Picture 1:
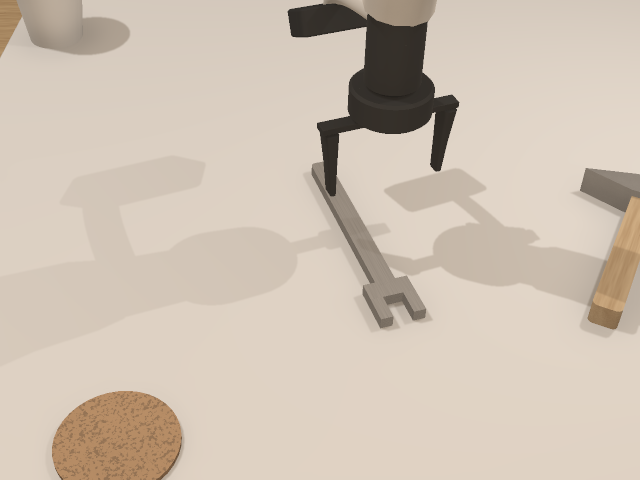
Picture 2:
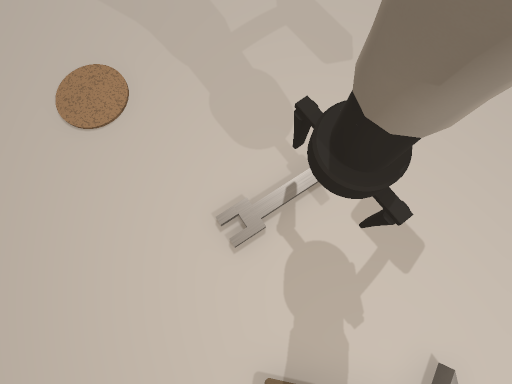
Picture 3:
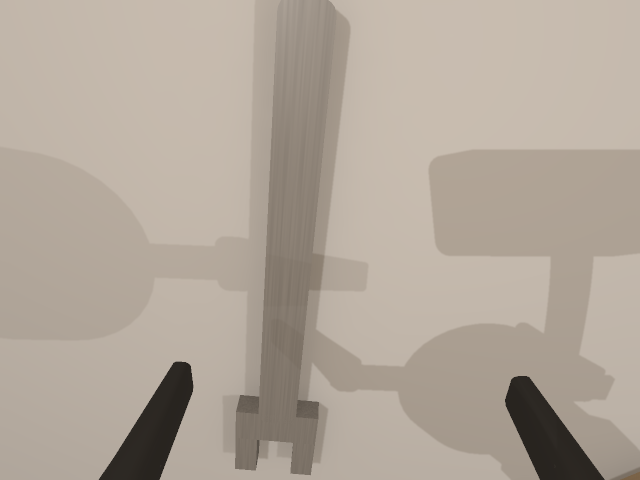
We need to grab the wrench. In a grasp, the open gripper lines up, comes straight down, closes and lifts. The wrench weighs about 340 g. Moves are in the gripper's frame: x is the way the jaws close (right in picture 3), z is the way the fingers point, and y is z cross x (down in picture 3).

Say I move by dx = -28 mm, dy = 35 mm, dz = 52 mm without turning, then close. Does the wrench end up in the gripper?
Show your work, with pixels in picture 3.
Open fingertips: (172, 348) and (381, 357)
Their height above the table: 5 mm
Way in: clear.
The fingers overlap it by 5 mm from their tips.
Width at the pads: 17 mm
Once gripped, the pads press on it head-on.
Weight: about 340 g
Center of mass: (285, 312), 22 mm horizontally from the middle of where it's gripped
The pads can hold that.
Answer: Yes.

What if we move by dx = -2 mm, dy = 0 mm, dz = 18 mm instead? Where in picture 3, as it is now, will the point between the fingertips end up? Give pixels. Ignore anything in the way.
(340, 343)
